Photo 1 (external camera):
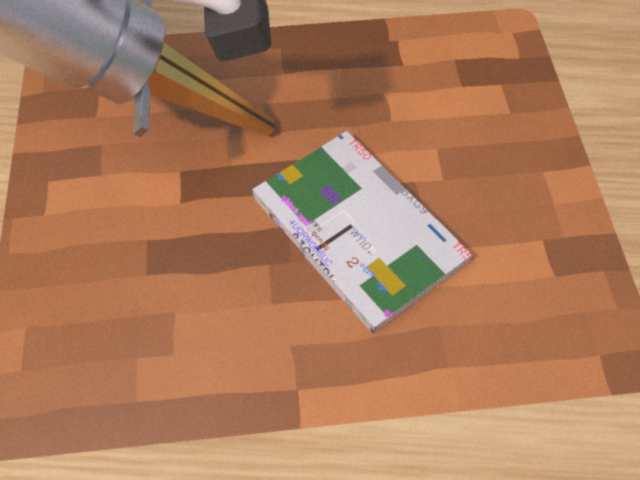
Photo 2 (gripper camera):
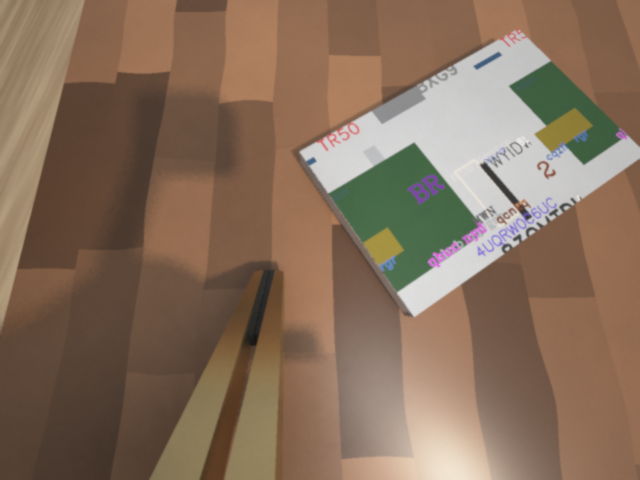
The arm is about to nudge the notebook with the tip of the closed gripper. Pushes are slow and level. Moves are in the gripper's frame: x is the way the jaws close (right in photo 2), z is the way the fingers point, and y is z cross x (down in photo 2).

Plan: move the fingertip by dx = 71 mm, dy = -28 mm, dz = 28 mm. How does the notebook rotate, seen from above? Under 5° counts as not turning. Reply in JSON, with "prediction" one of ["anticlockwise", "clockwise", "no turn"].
{"prediction": "no turn"}

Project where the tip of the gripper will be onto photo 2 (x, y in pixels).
[426, 186]

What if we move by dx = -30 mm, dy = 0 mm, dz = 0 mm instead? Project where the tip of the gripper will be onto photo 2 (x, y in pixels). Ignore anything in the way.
[200, 276]
